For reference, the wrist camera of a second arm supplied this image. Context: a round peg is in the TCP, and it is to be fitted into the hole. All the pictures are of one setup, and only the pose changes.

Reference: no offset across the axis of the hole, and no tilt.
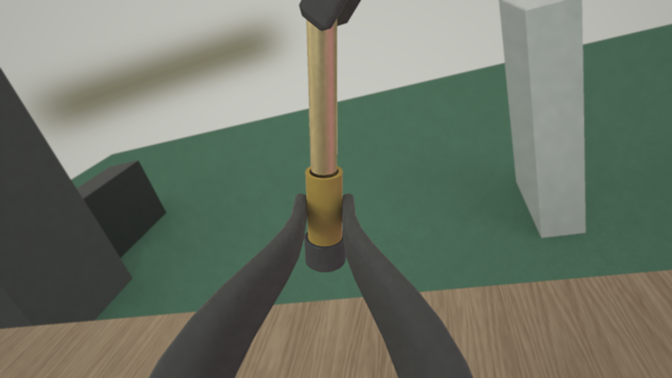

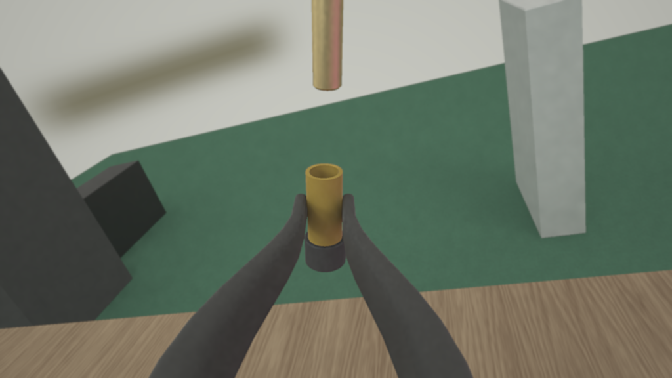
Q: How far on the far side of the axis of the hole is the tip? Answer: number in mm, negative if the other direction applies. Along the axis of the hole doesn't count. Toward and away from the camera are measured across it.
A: -1
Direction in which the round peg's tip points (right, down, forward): [-0.01, 0.86, 0.50]
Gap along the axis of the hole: 30 mm

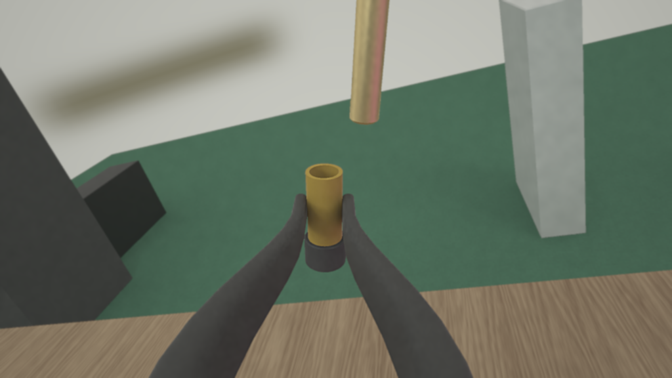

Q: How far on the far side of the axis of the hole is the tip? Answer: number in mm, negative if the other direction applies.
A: -5
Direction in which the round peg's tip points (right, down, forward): [-0.04, 0.88, 0.48]
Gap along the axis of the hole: 21 mm

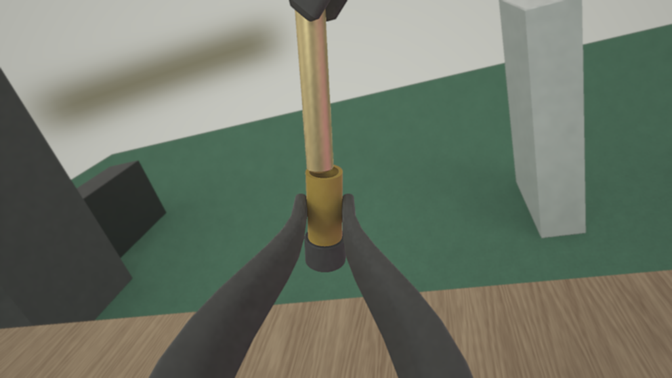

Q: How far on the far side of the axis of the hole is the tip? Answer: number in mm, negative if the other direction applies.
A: -2
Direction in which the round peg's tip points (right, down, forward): [0.05, 0.92, 0.38]
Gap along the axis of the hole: 2 mm

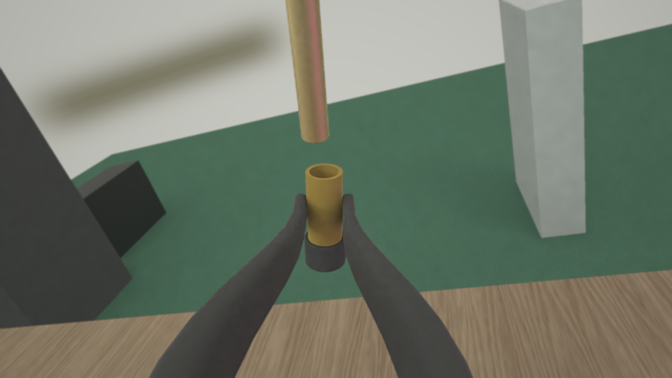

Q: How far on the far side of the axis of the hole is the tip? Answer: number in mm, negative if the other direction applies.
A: -2
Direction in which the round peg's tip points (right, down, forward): [0.05, 0.79, 0.61]
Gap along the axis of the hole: 14 mm
